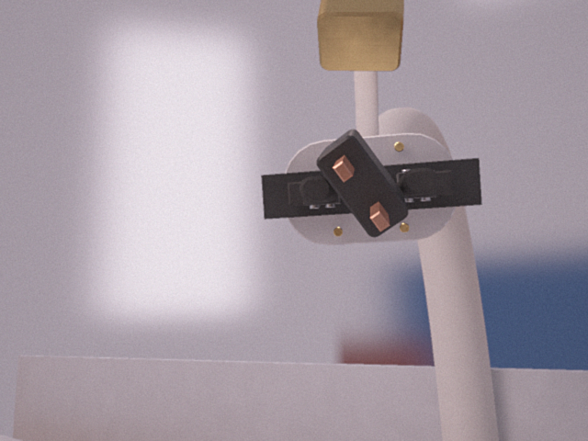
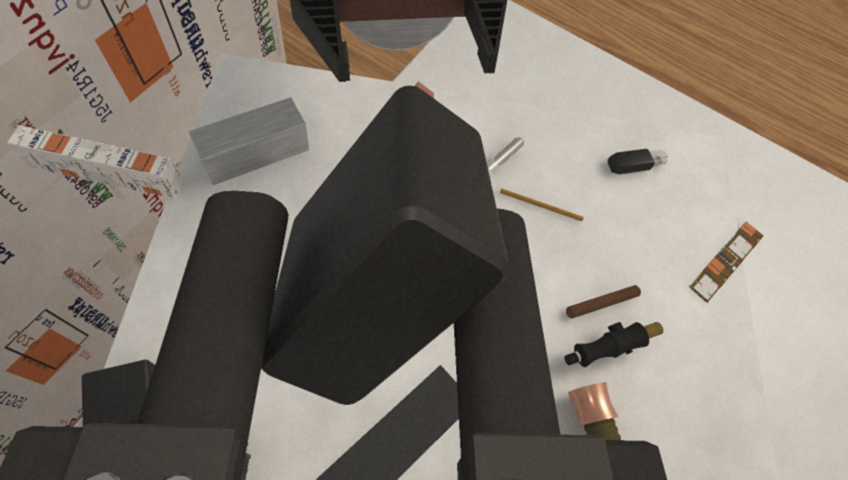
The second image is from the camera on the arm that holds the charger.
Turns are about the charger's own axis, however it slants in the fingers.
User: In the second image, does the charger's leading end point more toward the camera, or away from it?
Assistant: away
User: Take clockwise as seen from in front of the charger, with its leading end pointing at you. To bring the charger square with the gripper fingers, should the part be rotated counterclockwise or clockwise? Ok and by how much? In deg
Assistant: clockwise, 31.9°
